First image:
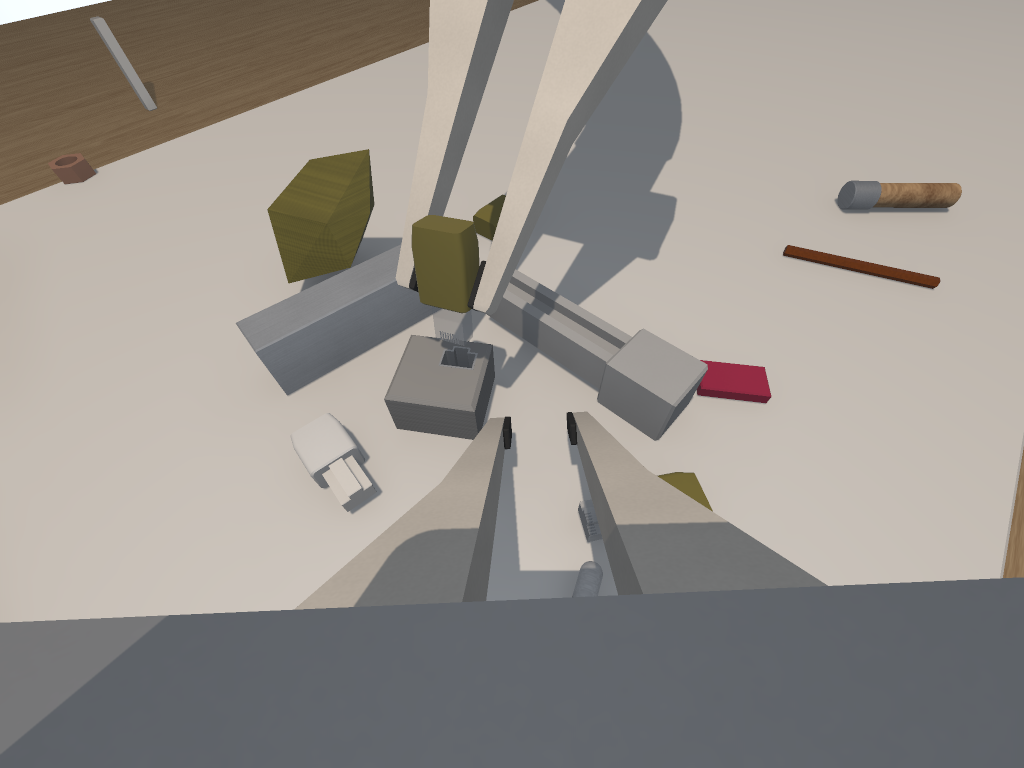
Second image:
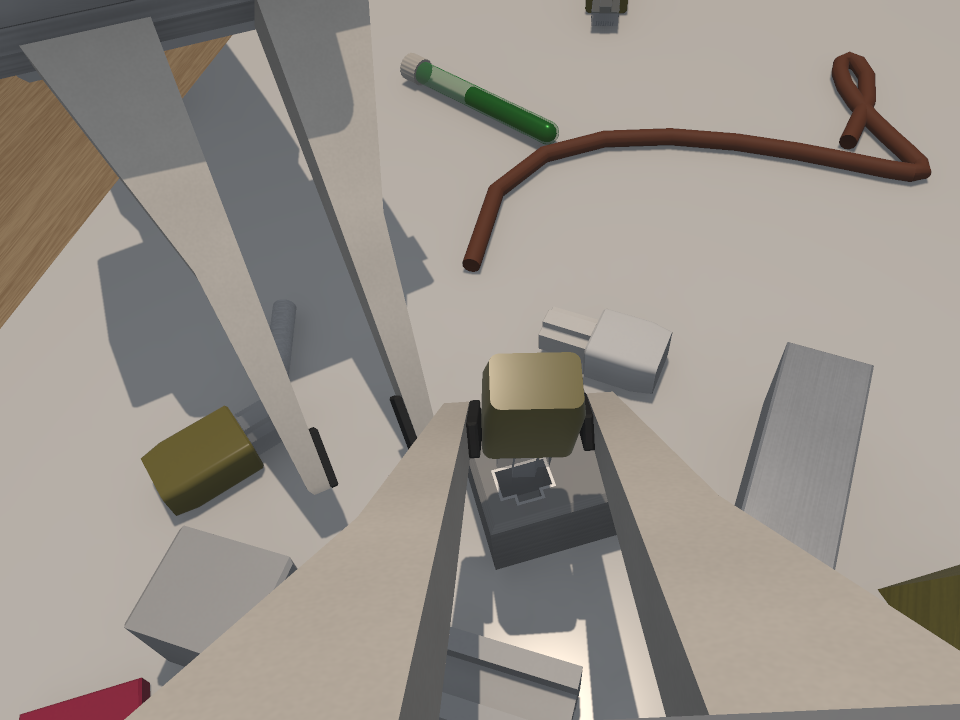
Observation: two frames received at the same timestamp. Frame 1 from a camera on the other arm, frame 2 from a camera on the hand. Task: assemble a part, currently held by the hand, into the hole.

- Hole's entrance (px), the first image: (458,359)
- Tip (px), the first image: (454,338)
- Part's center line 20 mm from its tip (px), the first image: (449,287)
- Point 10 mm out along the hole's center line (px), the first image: (455,341)
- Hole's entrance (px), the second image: (523,478)
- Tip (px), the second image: (522,453)
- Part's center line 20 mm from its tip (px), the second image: (528,422)
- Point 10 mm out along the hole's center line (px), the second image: (522,456)
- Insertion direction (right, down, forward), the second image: [0.07, 0.60, 0.79]
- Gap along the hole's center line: 12 mm
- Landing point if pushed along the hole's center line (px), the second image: (523,478)
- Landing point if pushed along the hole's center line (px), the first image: (458,359)
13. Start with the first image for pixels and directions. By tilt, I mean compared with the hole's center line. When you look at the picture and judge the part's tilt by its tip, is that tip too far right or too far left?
The tip is too far left.
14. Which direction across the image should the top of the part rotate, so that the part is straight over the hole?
Left
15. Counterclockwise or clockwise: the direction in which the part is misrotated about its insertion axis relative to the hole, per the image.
clockwise
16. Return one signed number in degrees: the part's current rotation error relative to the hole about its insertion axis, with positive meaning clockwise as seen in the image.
14
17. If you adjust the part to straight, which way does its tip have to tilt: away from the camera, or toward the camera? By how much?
Away from the camera, 12 degrees
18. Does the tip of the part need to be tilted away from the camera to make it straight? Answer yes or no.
yes
